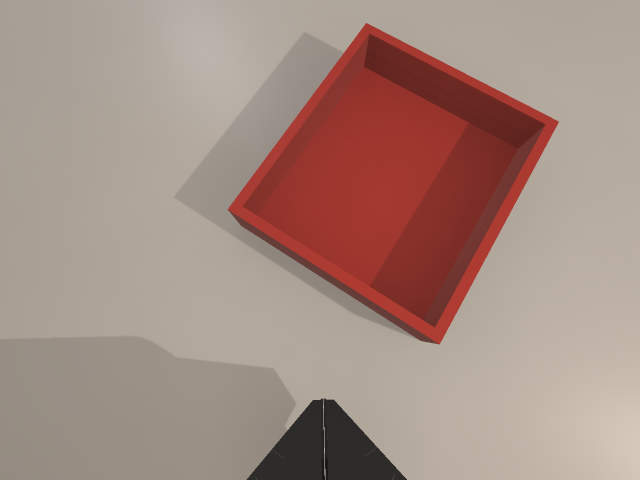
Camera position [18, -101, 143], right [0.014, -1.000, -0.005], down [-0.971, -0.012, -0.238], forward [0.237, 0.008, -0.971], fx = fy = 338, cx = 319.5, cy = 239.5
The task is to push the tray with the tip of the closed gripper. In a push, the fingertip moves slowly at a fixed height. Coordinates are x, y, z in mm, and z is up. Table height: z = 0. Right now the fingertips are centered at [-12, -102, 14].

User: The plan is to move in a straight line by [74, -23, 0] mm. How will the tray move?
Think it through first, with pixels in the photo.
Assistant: The push goes from [323, 410] to [383, 209].
In the photo, it goes mostly up.
The center of mass is at [390, 180]. Projected to the push's height, it's at [393, 173].
The push's line passes through the center of mass.
Pushing up, through the center of mass, slides it with almost no turn.
Answer: It slides along with almost no turn.

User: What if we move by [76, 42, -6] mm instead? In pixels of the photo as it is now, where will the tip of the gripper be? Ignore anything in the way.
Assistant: [226, 207]
